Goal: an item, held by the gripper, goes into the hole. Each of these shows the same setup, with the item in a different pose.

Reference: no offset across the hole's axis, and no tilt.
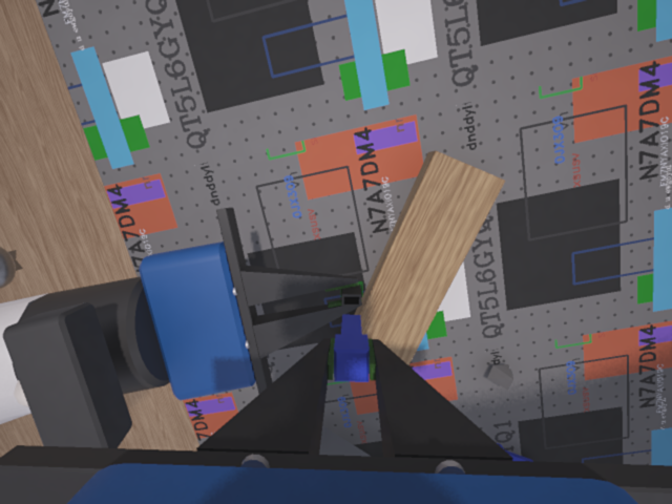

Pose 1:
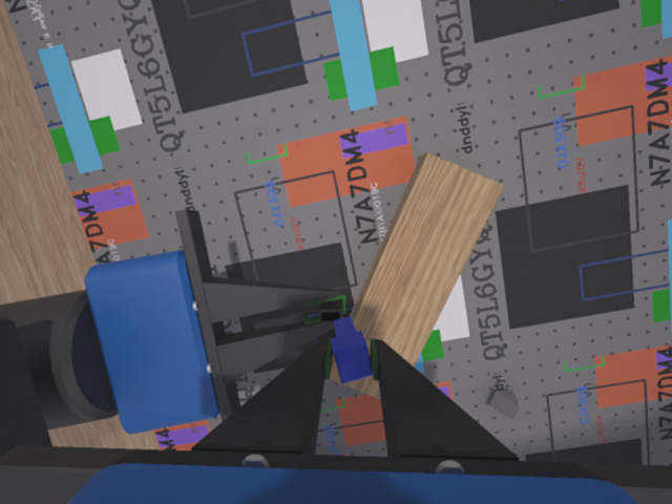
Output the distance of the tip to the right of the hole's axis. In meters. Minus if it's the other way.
0.0069
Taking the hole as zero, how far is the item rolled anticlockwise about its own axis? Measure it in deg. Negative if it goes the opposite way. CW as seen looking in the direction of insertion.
15
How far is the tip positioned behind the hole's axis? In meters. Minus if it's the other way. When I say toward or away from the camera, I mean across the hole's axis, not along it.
0.0007
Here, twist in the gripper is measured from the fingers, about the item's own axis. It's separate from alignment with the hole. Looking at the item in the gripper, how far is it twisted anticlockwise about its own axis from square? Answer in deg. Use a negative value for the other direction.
15
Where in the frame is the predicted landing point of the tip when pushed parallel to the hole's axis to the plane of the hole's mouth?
(343, 320)

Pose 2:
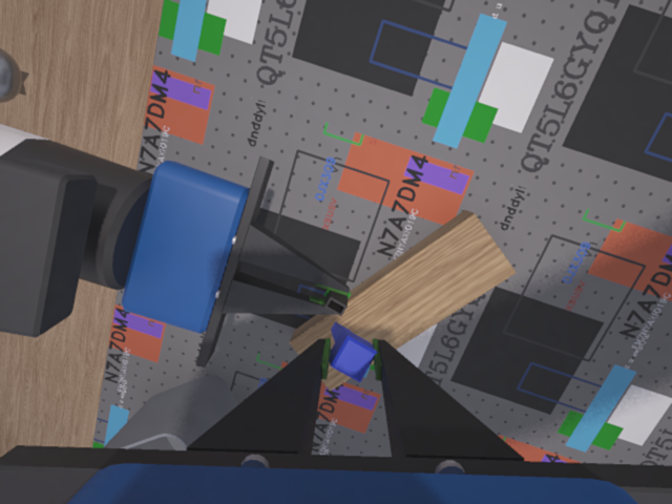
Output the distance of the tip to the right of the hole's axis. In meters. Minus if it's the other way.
0.0040
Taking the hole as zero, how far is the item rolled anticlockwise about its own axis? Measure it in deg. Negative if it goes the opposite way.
-1
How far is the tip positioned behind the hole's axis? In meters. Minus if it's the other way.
0.0022
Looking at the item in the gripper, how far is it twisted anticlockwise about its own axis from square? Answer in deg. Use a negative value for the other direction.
-30
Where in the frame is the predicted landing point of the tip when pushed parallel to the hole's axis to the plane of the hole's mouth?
(342, 311)

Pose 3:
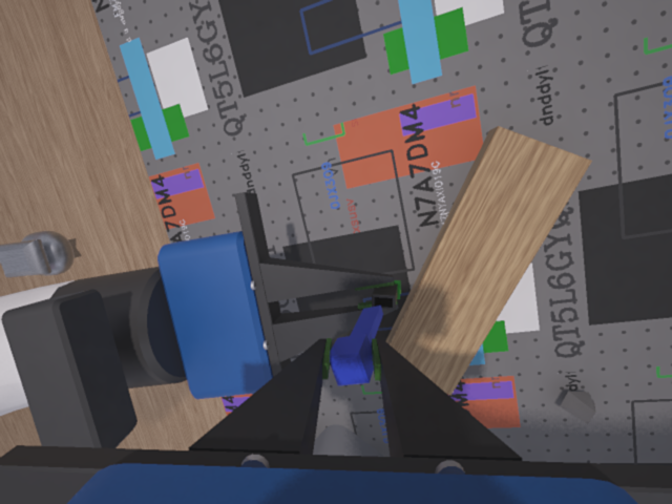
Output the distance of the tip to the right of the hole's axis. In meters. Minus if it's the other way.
-0.0033
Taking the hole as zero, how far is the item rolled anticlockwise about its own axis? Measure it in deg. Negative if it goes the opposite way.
17
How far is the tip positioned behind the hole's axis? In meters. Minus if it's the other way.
0.0049
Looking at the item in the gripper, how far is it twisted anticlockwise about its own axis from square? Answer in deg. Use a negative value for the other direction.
19
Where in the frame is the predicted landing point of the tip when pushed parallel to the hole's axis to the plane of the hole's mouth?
(374, 309)

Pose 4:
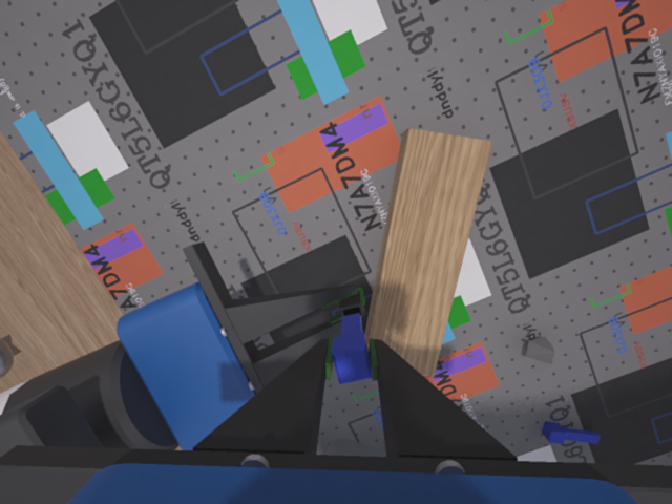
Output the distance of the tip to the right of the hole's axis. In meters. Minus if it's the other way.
0.0000
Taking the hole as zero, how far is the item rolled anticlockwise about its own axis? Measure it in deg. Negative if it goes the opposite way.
0
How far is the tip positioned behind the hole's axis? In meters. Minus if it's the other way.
0.0000
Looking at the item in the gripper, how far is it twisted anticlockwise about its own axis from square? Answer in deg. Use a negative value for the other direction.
14
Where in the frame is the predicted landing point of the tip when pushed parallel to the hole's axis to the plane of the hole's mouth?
(352, 312)

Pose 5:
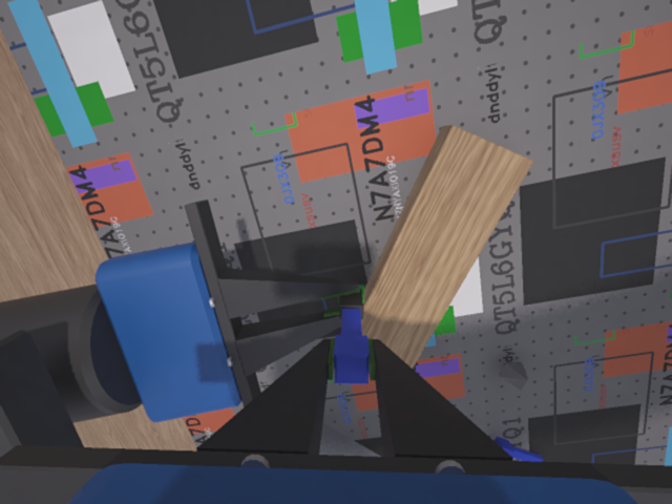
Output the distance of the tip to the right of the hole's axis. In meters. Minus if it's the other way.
0.0000
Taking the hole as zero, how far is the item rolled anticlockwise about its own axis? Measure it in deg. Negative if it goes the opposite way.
0
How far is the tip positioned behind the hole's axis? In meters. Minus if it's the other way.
0.0000
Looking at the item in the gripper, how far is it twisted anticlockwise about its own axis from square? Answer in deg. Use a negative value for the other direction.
0
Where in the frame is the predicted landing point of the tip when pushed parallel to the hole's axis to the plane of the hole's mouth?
(351, 312)

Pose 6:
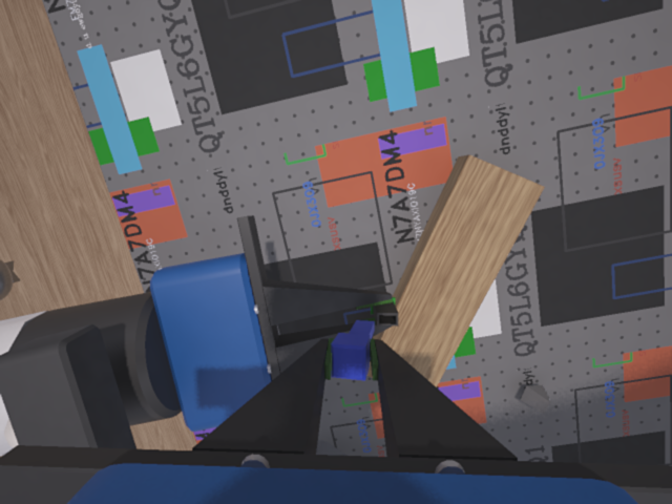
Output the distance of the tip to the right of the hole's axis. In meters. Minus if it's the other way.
-0.0117
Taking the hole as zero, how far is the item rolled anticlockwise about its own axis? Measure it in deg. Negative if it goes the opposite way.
0
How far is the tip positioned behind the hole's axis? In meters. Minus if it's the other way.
-0.0033
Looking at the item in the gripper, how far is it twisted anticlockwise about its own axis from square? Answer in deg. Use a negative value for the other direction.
0
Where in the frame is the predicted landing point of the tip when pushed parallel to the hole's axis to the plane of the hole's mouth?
(364, 318)

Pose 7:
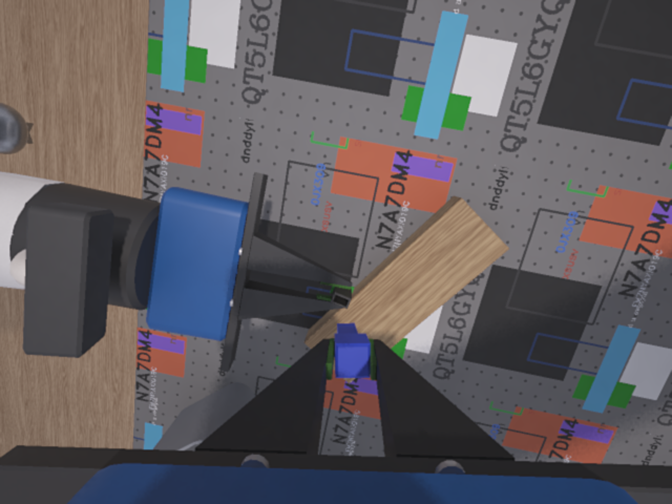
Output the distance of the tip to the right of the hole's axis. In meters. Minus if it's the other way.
0.0039
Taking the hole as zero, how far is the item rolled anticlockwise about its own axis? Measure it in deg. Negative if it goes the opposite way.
23
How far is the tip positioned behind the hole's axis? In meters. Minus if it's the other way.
0.0002
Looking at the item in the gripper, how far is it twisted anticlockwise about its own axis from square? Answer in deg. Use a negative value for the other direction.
0
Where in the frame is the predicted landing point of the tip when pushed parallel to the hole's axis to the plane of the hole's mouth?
(347, 301)
